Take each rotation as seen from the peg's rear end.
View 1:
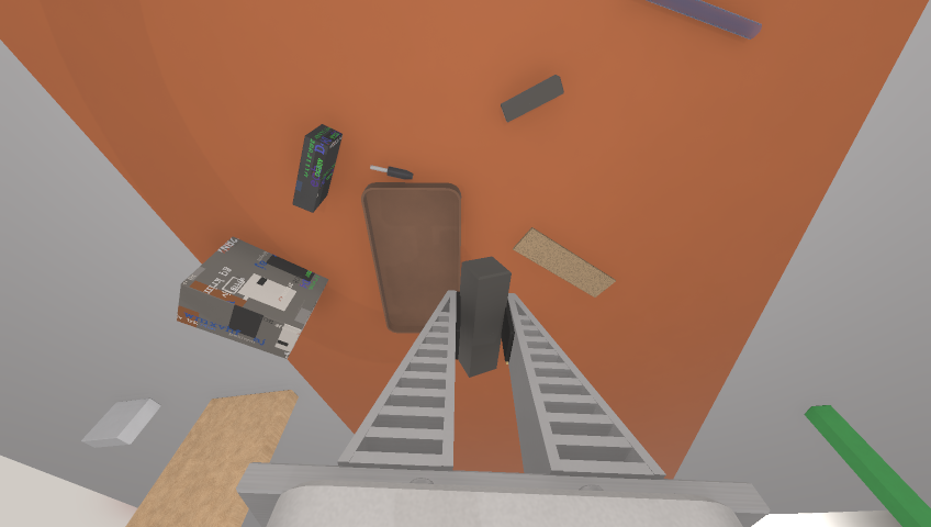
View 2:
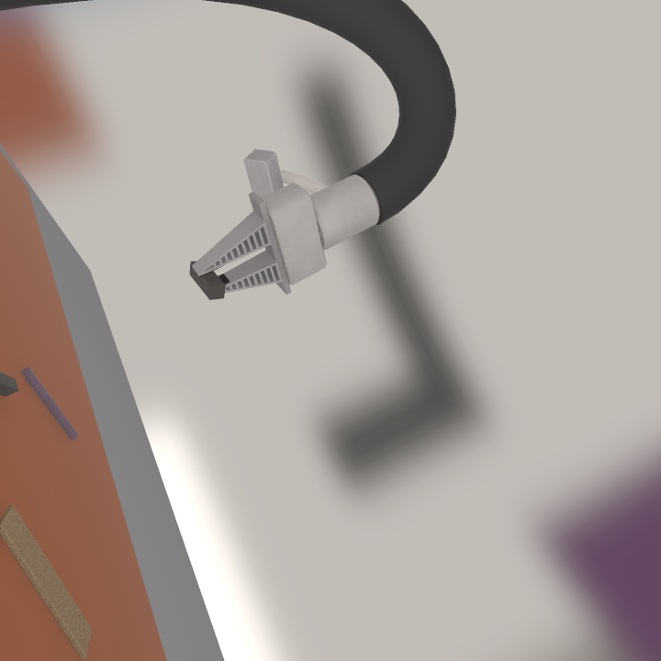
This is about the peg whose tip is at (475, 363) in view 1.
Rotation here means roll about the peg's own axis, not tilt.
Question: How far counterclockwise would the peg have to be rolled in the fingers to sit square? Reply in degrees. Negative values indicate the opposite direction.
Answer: -25
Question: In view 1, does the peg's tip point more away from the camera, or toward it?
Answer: Away
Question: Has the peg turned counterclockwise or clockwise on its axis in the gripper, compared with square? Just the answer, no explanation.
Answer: Counterclockwise
